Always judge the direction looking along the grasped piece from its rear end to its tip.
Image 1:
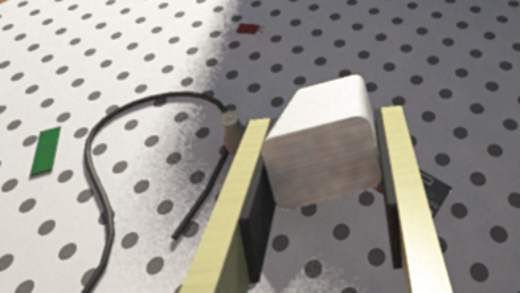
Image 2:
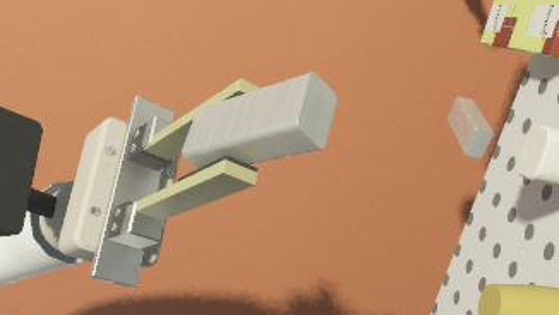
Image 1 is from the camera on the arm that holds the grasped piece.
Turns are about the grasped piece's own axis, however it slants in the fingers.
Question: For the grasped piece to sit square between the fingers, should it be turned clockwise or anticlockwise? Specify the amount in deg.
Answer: clockwise, 9 degrees
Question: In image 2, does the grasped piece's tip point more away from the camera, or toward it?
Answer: toward
